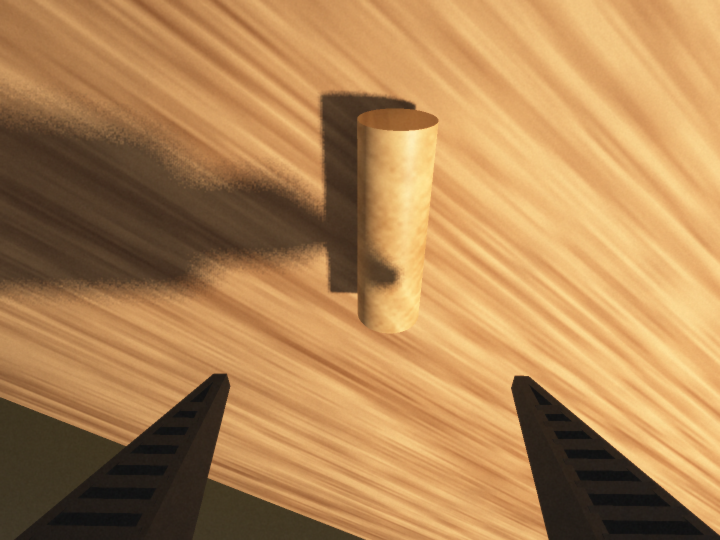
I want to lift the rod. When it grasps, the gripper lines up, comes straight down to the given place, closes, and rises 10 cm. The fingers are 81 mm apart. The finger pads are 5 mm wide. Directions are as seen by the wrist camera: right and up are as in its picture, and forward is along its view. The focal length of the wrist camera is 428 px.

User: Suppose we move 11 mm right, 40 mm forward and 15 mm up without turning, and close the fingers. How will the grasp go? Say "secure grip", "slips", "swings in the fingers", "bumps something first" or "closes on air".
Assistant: closes on air

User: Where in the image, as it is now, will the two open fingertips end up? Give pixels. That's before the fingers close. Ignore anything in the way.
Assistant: [289, 312] and [503, 313]

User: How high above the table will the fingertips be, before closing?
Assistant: 29 mm

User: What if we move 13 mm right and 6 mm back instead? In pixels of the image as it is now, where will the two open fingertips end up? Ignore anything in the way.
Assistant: [269, 385] and [568, 387]

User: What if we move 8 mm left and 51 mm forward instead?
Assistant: [247, 347] and [447, 348]

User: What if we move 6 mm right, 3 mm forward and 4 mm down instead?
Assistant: [252, 392] and [530, 394]

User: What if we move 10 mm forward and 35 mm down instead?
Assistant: [239, 483] and [500, 486]

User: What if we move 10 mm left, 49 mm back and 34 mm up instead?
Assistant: [83, 253] and [557, 253]

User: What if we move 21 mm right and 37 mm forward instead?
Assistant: [314, 354] and [533, 356]
